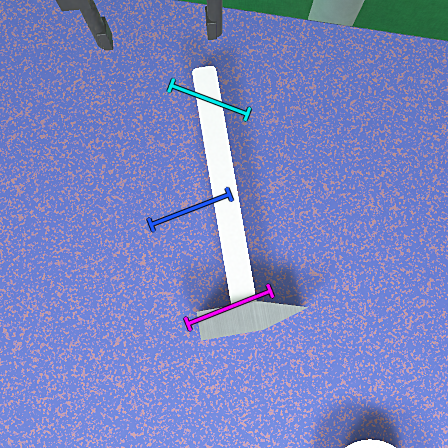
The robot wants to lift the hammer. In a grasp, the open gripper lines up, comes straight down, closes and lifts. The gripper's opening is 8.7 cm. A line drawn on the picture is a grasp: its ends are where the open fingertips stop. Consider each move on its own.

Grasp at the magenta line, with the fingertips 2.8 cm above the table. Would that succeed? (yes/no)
no

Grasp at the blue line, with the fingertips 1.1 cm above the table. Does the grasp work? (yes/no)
no

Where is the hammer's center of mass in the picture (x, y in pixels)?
(239, 299)
